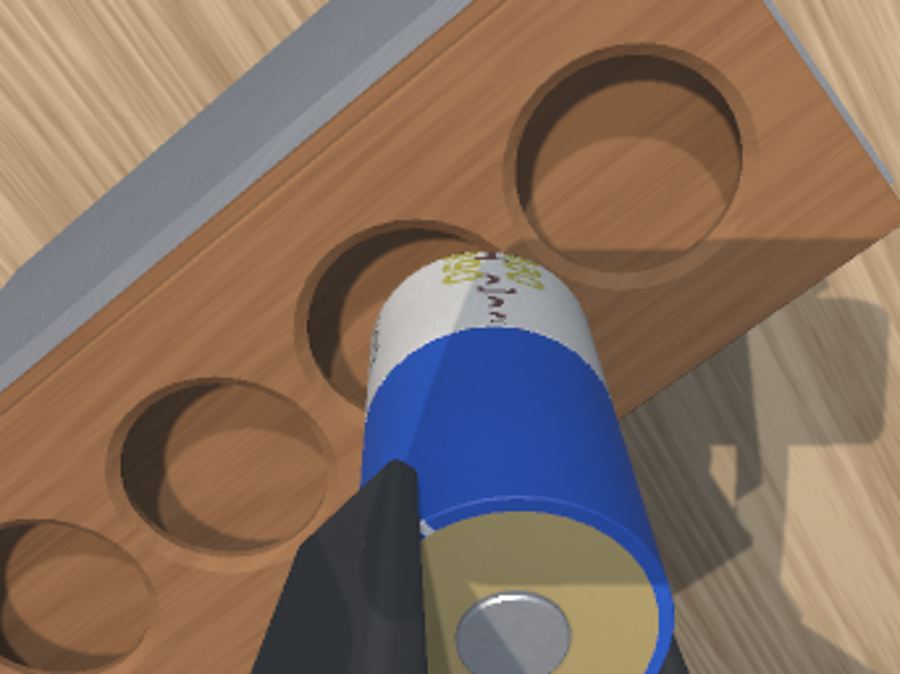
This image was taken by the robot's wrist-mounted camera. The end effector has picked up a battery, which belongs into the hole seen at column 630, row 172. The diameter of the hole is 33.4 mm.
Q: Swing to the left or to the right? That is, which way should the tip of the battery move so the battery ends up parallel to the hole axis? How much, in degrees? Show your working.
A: Tip at (480, 352)
50 mm back along its center line: (504, 564)
If it were straight, that would be at (505, 560)
The difference has a component of 1.9 px to the left
At about 9.06 px/mm, that's 1.9 / 9.06 = 0.2 mm
Its back end leans asin(0.2 / 50) = 0° that way
Answer: 0°
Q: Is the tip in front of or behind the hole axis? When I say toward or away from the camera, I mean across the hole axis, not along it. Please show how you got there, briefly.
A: Tip at (480, 352), hole at (630, 172)
Gap along the axis ≈ 5.0 mm
Pushed straight in, it lands at (479, 337)
Its miss has a component of 115.9 px away from the viewer
Scale that way ≈ 6.14 px/mm
Offset = 115.9 / 6.14 = 18.9 mm
Answer: behind
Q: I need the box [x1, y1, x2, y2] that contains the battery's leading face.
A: [371, 251, 590, 445]
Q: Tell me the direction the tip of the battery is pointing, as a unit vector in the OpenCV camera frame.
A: [-0.04, -0.42, 0.91]
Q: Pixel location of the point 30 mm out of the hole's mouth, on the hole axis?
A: (674, 249)
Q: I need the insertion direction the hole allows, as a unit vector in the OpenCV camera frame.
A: [-0.04, -0.41, 0.91]
